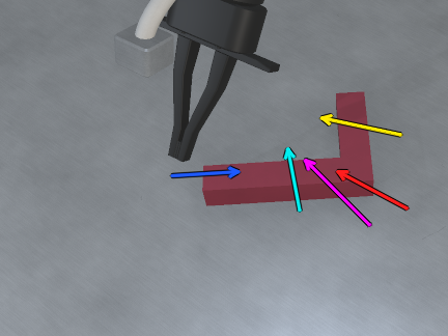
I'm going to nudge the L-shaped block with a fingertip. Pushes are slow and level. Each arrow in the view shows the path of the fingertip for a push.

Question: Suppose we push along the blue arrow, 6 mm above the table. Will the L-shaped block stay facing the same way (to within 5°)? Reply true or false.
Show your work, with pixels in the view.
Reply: The push goes from [172, 175] to [238, 171].
In the view, it goes mostly right.
The center of mass is at [310, 163]. Projected to the push's height, it's at [311, 168].
The push's line passes through the center of mass.
Pushing right, through the center of mass, slides it with almost no turn.
Answer: true
